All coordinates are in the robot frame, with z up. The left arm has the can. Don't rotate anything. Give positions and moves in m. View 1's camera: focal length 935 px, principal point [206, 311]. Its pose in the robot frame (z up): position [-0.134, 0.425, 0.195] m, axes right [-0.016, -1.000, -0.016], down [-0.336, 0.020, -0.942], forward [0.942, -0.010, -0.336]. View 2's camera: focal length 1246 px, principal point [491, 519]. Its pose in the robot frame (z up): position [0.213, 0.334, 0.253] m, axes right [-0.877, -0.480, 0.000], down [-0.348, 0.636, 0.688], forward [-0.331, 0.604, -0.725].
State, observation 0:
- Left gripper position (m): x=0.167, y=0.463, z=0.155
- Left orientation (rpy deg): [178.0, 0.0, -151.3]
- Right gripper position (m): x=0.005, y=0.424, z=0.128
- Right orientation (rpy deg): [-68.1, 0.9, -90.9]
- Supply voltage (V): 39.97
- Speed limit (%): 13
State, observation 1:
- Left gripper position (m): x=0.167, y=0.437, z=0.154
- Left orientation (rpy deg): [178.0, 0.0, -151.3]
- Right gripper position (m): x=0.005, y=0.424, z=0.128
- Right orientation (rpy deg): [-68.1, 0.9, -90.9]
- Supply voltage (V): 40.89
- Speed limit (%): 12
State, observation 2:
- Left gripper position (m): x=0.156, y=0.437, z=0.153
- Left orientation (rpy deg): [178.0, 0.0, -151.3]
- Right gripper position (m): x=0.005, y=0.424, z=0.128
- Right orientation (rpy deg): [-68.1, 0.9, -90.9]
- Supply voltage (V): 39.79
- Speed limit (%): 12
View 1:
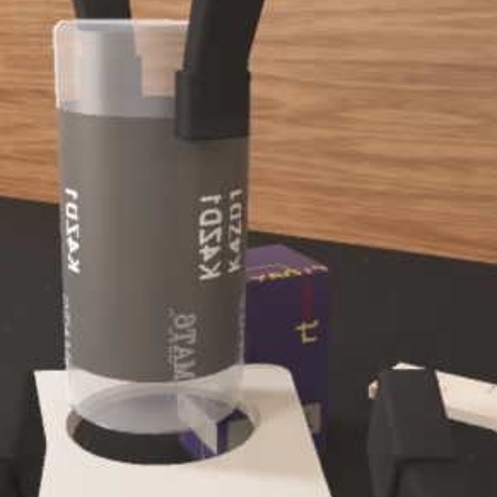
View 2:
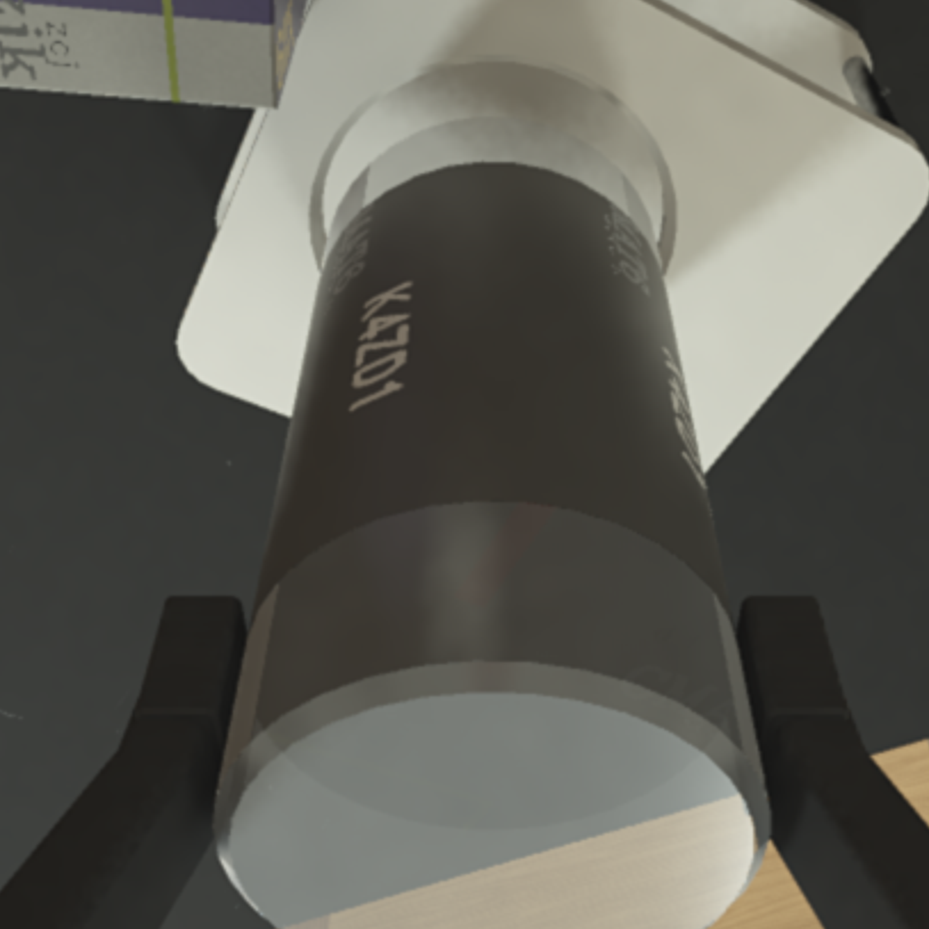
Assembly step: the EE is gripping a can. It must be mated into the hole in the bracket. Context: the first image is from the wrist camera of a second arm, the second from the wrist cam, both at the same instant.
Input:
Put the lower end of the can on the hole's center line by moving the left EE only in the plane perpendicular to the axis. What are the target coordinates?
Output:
x=0.157, y=0.435, z=0.153

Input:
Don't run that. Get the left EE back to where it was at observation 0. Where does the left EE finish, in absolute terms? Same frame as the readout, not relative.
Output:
x=0.167, y=0.463, z=0.155

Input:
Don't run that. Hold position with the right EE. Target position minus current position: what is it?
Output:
x=0.000, y=0.000, z=0.000
